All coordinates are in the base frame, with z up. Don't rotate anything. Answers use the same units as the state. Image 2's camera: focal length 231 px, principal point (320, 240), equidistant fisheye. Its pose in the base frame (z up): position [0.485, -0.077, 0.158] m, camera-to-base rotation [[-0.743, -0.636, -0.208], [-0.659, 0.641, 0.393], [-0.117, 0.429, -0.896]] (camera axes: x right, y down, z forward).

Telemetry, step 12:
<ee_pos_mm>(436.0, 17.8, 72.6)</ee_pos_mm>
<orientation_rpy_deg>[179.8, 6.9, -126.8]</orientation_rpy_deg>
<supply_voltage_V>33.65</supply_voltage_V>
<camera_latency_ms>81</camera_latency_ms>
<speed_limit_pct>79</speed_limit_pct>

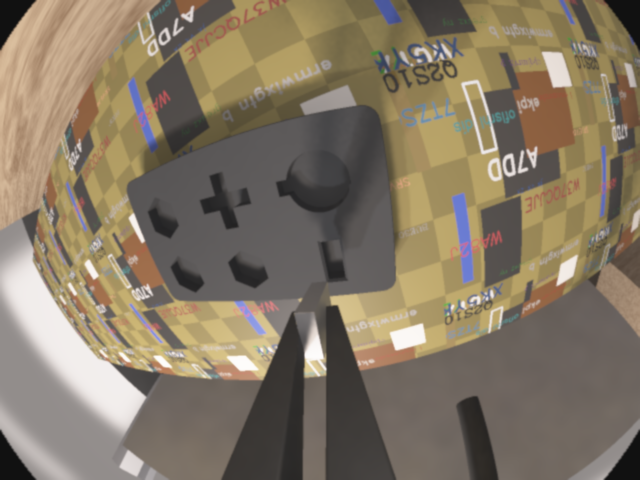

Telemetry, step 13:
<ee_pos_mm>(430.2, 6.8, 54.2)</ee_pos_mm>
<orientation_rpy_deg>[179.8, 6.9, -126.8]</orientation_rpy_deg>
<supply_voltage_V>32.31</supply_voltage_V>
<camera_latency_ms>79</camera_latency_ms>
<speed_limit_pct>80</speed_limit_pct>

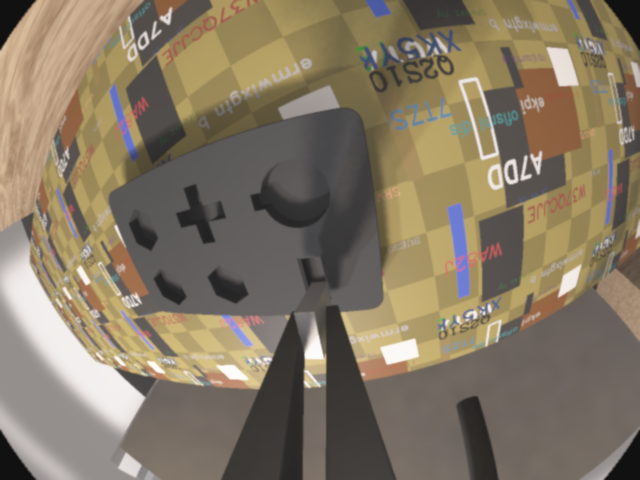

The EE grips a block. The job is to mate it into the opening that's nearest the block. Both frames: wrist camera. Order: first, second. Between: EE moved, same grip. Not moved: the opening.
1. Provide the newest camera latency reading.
79 ms
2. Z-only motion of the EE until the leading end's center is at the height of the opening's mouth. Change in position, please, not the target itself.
(0.0, 0.0, -11.9)
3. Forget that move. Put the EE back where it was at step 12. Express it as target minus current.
(5.8, 11.0, 18.4)
